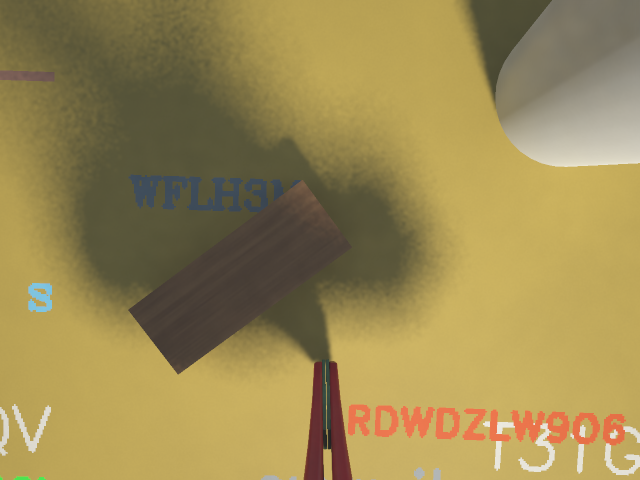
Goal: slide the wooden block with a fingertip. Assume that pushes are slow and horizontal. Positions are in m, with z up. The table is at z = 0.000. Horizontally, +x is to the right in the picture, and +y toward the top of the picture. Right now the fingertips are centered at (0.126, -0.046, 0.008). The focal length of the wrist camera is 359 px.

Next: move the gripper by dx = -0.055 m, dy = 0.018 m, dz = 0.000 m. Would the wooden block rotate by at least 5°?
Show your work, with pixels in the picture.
The push goes from (325, 370) to (172, 319).
In the picture, it goes mostly left.
The center of mass is at (245, 274).
The push's line passes below the center of mass.
Pushing left, below the center of mass, turns it clockwise.
Answer: Yes

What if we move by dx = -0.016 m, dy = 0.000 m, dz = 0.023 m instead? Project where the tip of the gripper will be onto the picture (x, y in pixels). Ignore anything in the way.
(271, 402)

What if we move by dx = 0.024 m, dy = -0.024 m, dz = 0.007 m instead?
(395, 448)

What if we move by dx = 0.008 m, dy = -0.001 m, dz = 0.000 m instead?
(348, 371)
